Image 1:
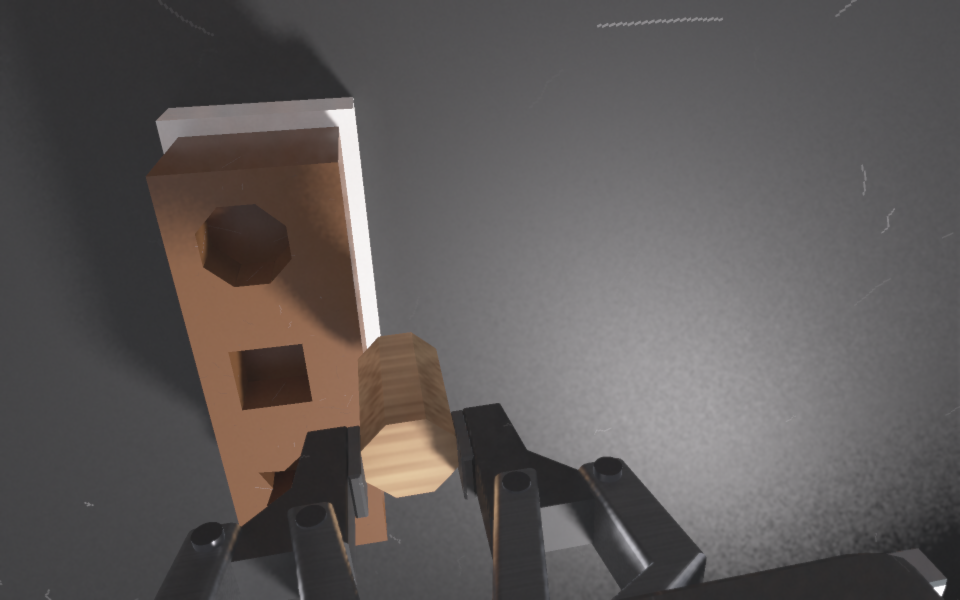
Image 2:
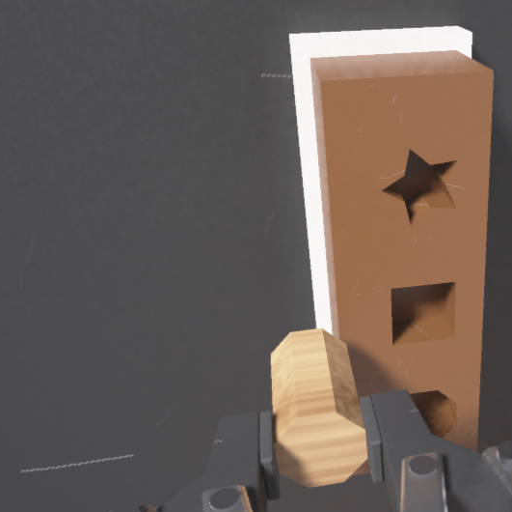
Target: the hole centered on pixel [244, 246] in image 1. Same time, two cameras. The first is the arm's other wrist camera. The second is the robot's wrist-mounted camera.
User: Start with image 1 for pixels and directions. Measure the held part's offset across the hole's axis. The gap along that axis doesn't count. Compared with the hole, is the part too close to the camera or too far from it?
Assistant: Too far
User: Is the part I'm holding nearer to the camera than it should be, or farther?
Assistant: It's farther than it should be.
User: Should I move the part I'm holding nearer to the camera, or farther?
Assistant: I should move it nearer.
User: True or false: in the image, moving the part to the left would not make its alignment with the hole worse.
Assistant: True
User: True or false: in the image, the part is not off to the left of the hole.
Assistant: True
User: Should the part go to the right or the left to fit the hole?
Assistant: It should go to the left.
